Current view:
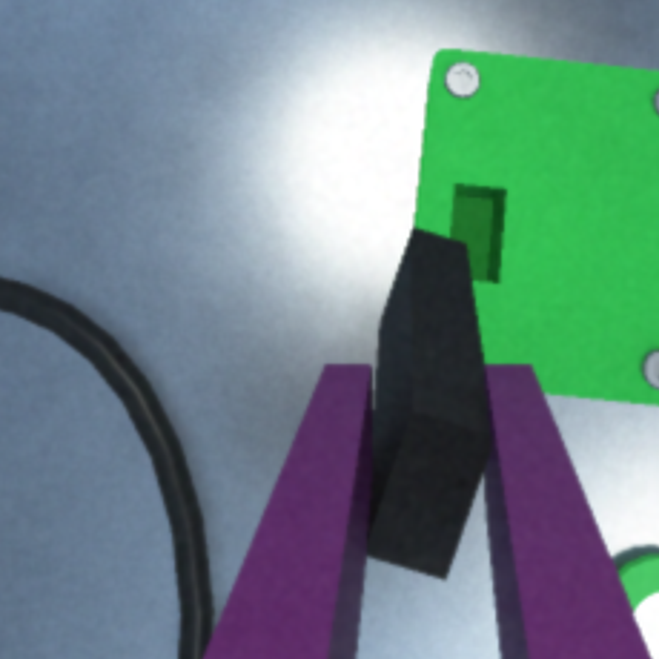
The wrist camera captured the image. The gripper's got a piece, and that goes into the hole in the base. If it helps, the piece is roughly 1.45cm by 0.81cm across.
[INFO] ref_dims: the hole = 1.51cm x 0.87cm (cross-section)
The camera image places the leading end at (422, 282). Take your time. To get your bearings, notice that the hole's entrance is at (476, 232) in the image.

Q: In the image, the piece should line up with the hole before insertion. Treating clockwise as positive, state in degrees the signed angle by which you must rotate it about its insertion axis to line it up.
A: -12°
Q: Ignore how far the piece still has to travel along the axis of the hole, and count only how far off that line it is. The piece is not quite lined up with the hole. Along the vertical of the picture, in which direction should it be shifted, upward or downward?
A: Upward
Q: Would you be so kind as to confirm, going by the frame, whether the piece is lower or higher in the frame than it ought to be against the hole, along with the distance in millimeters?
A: Lower, 8.0 mm
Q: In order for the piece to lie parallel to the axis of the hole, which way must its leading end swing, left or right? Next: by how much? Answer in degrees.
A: 1° left
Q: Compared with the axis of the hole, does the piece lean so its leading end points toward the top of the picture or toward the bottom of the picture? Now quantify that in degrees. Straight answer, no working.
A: 21° up
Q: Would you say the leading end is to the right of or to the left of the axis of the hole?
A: Left
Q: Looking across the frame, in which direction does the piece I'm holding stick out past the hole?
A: To the left.
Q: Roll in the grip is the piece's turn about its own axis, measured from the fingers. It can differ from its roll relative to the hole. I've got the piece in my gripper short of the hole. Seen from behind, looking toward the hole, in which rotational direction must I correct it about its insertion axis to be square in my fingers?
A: Counter-clockwise
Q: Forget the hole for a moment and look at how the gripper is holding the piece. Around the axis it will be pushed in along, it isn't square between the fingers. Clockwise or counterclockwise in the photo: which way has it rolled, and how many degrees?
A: clockwise, 18 degrees
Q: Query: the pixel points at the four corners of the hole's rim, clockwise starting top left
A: (454, 183), (507, 188), (499, 283), (445, 277)
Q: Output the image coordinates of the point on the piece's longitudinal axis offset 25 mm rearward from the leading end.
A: (425, 362)
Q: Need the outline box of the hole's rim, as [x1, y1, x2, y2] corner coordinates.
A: [445, 183, 507, 283]
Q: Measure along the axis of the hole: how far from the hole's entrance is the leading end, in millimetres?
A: Unclear from nearly end-on: probably 20 to 40 mm. A look from the side would help.
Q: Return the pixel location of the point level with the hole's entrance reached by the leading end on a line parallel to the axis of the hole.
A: (417, 283)
